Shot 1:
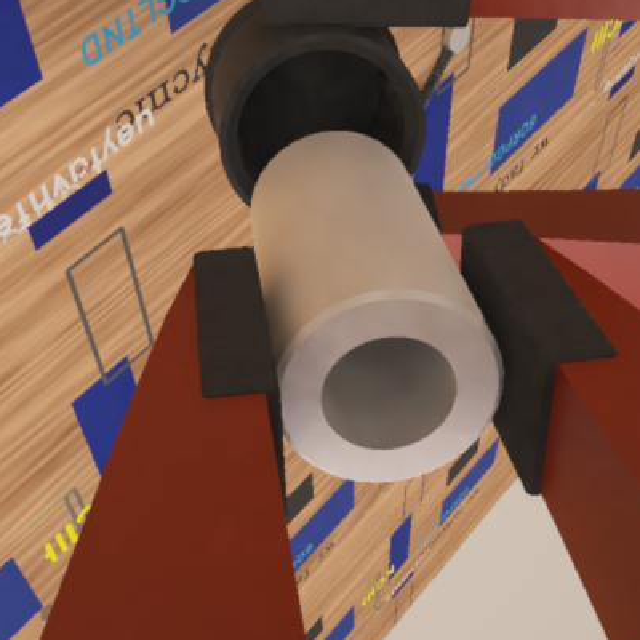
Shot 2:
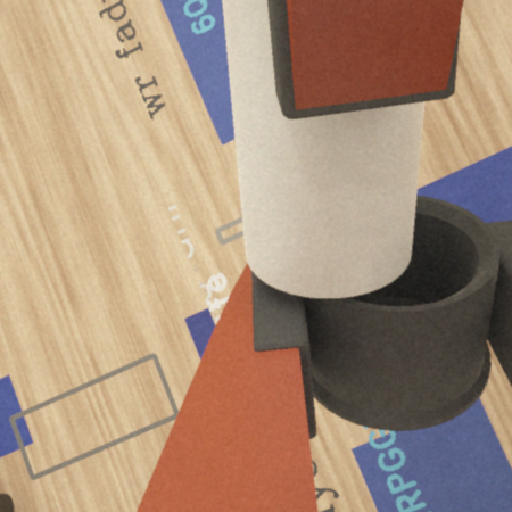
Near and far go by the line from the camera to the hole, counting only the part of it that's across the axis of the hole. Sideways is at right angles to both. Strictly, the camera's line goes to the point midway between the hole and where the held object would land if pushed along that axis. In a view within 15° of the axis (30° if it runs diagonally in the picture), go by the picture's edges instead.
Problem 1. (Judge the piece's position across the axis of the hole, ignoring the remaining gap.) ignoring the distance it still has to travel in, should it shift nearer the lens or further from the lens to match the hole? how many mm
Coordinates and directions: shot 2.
further from the lens, 3.6 mm

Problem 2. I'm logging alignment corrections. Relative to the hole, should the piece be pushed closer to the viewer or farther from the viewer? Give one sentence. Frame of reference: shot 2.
It should be pushed farther from the viewer.

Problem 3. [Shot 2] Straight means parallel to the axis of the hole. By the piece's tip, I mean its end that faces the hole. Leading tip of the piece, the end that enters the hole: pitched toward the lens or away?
Toward the lens

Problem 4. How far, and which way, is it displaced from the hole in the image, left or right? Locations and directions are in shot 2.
12.1 mm left

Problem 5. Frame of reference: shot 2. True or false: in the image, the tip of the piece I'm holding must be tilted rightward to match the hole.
True
